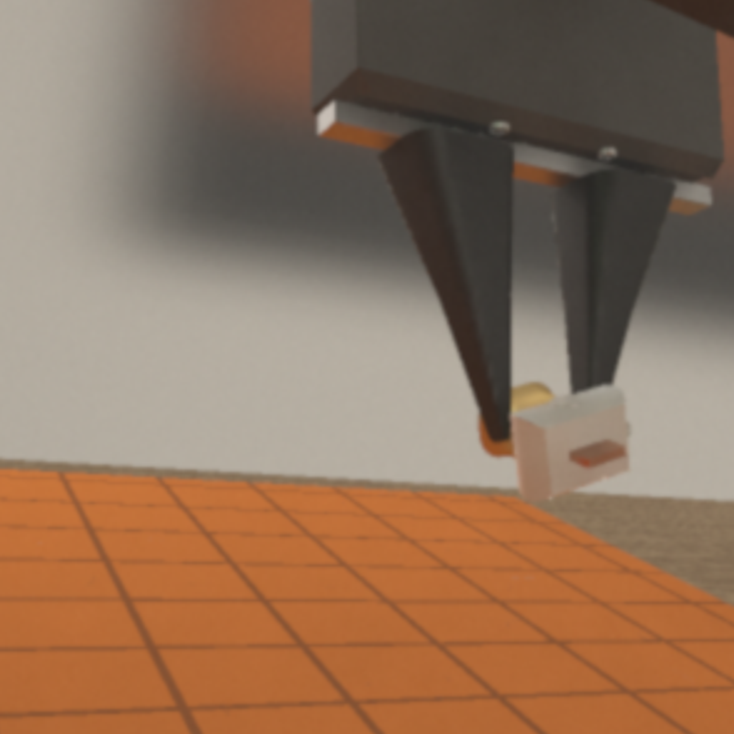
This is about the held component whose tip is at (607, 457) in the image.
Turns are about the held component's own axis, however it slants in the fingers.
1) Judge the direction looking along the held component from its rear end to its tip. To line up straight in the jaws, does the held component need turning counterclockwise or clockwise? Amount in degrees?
Counterclockwise, 19.0°
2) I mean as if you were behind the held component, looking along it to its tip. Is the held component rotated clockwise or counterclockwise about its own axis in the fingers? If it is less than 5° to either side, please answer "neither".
Clockwise
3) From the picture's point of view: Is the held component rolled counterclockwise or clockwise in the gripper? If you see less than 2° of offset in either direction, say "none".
Counterclockwise
